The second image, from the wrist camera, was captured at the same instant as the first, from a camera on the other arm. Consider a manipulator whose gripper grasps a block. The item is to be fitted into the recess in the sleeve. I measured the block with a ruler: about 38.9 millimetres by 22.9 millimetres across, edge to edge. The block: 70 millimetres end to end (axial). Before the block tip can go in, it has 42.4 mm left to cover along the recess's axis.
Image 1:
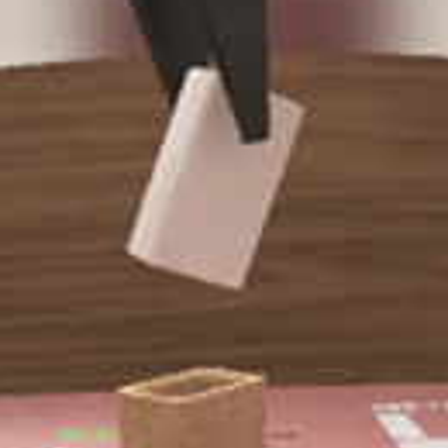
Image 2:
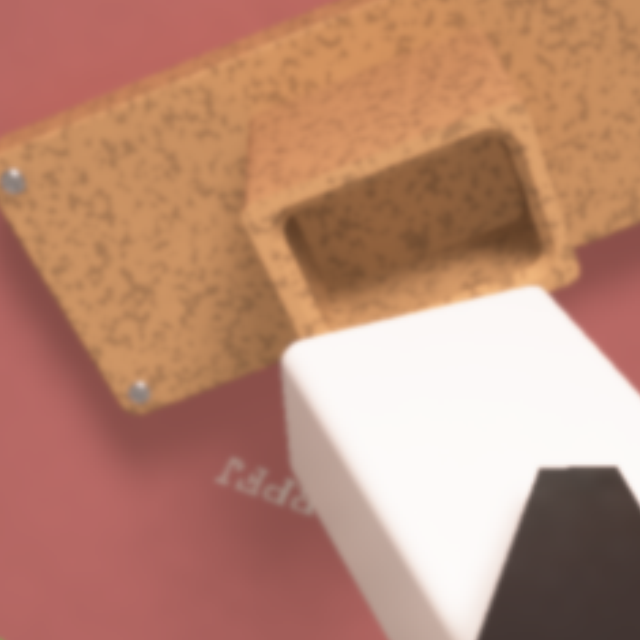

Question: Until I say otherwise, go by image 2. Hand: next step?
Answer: Swing the block's tail end 17° to the left and 13° nearer to the camera, pivoting on its leading end. Roll it 19° anticlockwise, as seen from its tail end. Move the block 4 mm to the right and 2 mm nearer to the camera. Then guide it straight in.

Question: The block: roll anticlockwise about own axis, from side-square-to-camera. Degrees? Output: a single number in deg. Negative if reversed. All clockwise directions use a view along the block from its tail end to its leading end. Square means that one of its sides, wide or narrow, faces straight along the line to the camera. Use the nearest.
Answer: -28

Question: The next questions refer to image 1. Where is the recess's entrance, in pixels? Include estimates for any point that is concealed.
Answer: (192, 383)

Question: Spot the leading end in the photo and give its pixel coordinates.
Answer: (183, 271)

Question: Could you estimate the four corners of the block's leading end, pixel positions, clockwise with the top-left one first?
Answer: (127, 252), (212, 276), (239, 290), (151, 265)

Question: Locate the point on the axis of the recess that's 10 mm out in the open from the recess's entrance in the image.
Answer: (191, 357)

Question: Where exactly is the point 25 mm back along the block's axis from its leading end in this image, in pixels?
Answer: (206, 205)

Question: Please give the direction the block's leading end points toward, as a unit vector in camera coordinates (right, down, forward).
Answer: [-0.33, 0.91, 0.26]

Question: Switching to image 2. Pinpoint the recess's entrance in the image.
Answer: (416, 245)

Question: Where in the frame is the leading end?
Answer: (417, 379)

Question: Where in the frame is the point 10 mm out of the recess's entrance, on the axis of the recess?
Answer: (421, 268)

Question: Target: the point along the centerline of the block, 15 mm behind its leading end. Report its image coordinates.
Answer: (463, 442)

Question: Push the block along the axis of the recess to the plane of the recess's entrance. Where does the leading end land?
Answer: (395, 262)

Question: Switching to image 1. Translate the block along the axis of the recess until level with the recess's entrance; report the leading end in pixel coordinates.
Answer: (187, 386)
